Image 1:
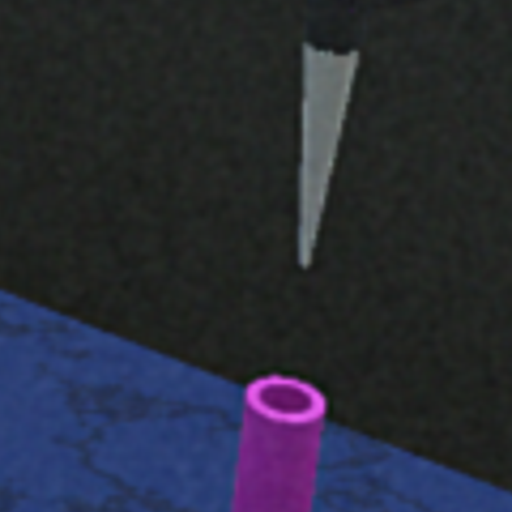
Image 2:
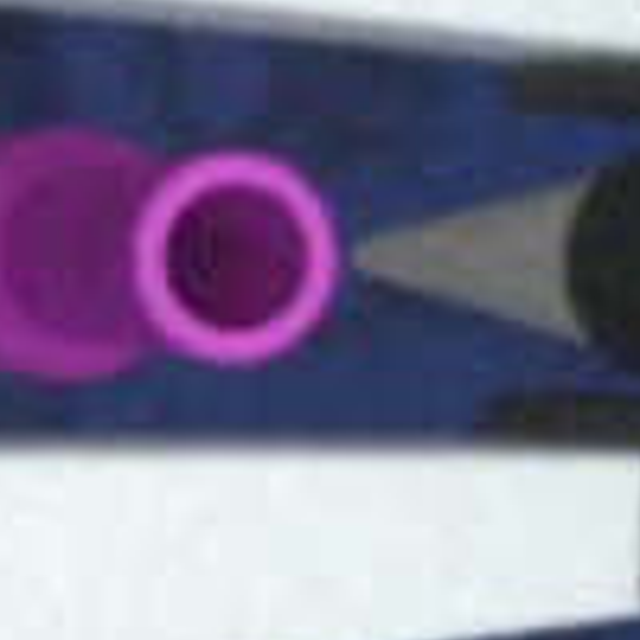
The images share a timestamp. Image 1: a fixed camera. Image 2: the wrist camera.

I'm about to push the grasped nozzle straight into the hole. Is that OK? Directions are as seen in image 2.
Yes. It's lined up and straight, so guide it straight in.
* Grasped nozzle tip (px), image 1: (303, 263)
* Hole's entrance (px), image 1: (285, 398)
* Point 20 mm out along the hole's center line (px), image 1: (296, 317)
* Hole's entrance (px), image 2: (237, 257)
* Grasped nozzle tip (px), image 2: (367, 255)
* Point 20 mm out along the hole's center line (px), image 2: (310, 259)
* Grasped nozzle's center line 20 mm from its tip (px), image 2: (465, 257)
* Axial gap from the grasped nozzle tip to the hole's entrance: 33.3 mm
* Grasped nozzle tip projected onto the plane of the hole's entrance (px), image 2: (237, 253)
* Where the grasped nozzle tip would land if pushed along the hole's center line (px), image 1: (285, 399)

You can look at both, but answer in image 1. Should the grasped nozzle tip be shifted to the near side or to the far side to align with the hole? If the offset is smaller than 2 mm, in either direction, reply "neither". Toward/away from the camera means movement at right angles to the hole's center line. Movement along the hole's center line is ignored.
neither
